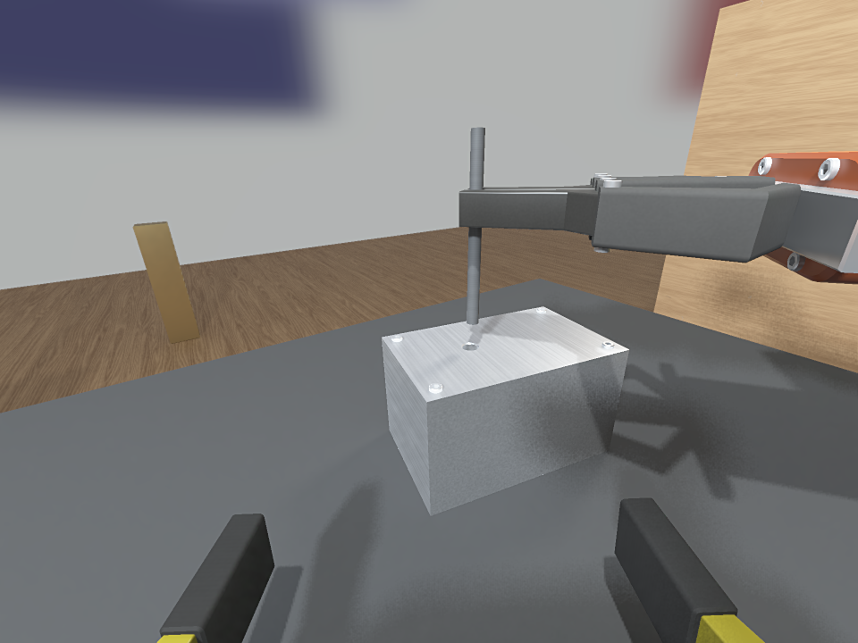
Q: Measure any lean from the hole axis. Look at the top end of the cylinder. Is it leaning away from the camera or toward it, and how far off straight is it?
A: Away from the camera, 2 degrees
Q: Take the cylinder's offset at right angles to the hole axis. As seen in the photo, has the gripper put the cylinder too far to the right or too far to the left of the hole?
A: It has put it too far to the right.
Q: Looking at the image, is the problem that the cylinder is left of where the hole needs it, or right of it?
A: It's right of it.
